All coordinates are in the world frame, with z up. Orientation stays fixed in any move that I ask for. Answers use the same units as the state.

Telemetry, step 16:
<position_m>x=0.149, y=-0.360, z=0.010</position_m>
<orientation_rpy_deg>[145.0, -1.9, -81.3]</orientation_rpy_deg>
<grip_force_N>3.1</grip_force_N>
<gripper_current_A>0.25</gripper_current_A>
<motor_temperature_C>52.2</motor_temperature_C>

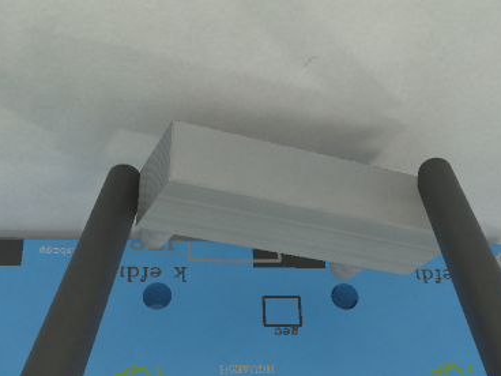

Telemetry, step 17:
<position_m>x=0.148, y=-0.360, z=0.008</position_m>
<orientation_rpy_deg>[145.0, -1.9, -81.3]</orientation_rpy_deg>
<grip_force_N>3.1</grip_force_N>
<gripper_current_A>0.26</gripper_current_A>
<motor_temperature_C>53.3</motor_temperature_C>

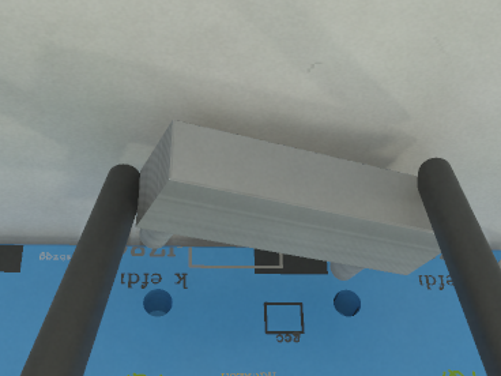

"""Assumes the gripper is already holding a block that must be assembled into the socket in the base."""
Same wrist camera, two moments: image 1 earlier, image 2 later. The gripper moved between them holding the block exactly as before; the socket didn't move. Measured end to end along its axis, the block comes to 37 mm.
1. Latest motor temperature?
53.3 C

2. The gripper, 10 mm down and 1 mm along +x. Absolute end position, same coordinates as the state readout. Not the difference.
x=0.149, y=-0.360, z=-0.002
